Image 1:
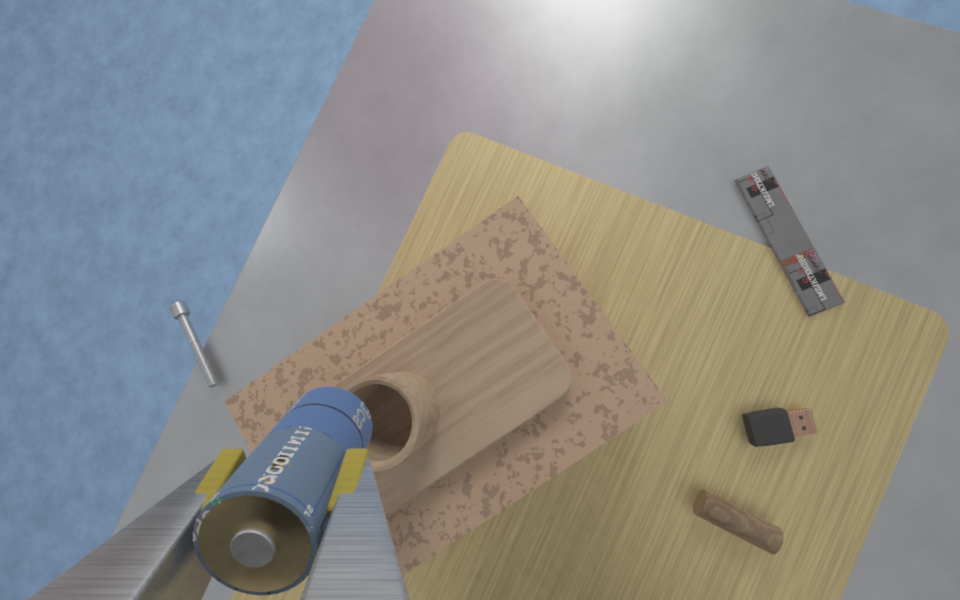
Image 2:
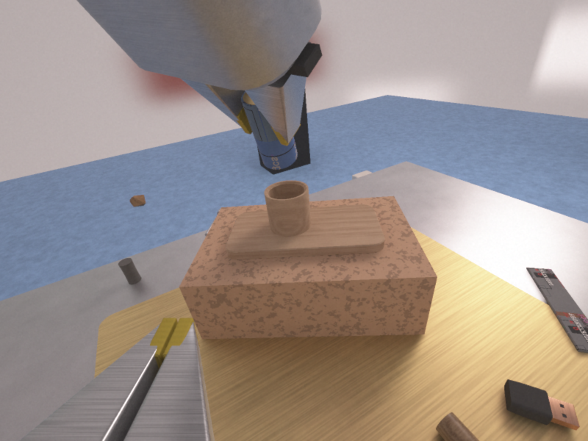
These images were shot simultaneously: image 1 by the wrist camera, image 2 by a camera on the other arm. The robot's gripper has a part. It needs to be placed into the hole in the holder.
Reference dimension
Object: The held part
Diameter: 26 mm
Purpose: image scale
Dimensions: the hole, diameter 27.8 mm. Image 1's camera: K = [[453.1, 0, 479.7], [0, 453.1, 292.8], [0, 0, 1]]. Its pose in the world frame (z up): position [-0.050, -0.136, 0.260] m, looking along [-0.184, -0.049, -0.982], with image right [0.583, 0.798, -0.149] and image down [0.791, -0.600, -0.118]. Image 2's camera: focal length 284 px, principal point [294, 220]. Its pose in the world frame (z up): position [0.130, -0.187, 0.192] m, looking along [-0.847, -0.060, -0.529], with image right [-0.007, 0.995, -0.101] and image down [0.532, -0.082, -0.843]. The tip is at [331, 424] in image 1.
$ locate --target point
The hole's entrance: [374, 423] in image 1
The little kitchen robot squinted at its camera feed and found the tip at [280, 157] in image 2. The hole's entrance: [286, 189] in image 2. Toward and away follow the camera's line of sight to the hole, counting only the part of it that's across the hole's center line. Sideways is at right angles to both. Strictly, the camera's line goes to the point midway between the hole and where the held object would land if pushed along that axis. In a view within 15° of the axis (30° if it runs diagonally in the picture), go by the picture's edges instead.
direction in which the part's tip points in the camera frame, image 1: [0.00, -0.22, 0.98]
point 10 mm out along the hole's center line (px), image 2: [284, 177]
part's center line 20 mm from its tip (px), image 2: [273, 135]
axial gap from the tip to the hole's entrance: 23.8 mm
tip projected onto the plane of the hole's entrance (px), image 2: [284, 186]
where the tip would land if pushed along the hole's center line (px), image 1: [362, 413]
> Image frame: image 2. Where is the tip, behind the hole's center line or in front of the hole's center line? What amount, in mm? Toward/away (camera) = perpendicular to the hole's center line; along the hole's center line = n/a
behind, 5.5 mm
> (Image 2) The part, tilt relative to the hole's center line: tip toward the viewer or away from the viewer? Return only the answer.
away
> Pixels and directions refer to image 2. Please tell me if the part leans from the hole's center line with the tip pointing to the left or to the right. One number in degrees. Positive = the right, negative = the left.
6.7
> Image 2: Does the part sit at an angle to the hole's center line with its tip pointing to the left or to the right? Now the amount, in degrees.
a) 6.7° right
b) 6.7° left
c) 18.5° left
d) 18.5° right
a
